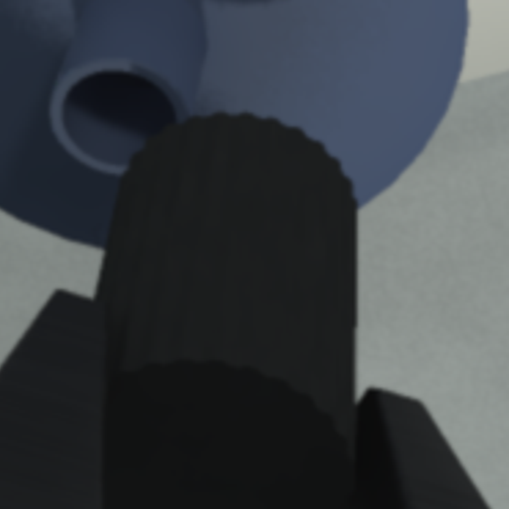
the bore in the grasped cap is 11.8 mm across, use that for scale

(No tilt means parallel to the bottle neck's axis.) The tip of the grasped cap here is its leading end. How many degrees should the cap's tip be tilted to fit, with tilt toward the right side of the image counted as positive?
1.6°

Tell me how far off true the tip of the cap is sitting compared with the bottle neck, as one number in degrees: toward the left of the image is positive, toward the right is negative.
1.6°

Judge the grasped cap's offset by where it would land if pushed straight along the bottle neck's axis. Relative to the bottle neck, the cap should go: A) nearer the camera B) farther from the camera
B

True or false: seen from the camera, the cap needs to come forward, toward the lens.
False

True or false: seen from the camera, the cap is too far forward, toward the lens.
True

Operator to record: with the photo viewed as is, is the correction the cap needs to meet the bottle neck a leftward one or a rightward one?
Leftward

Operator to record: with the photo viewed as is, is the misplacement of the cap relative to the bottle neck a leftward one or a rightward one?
Rightward
